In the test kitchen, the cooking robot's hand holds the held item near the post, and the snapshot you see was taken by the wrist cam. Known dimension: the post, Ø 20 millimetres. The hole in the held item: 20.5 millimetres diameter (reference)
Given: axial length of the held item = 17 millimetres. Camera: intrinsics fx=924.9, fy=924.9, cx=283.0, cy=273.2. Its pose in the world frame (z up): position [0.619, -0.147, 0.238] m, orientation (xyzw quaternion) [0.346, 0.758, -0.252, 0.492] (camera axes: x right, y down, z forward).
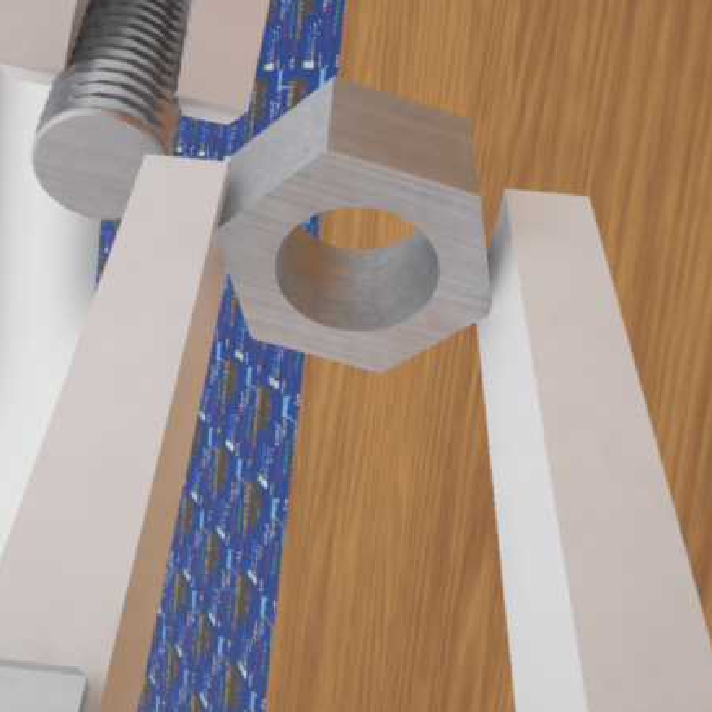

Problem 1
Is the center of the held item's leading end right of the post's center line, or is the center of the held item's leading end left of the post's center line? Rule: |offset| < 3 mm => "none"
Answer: right
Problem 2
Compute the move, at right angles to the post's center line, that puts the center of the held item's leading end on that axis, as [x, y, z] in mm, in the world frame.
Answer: [7.6, -10.3, 33.7]
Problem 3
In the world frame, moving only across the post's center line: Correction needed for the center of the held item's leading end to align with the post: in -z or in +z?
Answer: +z
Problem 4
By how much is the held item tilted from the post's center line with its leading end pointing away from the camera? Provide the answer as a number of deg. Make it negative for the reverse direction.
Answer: 2.2
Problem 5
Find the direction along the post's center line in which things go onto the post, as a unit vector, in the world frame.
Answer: [-0.12, -0.96, -0.26]
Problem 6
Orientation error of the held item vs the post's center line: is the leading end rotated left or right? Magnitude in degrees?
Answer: right, 4.6°
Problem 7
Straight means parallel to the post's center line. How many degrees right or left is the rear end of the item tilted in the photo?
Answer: 4.6° left.
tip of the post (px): x=100, y=169
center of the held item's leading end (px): x=359, y=192
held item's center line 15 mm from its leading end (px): x=356, y=262
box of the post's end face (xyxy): [34, 115, 165, 219]
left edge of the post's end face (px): x=34, y=163
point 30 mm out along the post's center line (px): x=60, y=328
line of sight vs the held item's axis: 35.8°
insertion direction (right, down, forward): [0.01, -0.69, 0.72]
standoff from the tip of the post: 1.7 mm
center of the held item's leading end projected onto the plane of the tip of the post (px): x=359, y=185
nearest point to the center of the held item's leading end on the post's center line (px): x=98, y=177
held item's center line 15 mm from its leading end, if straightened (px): x=365, y=266
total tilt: 5.1°
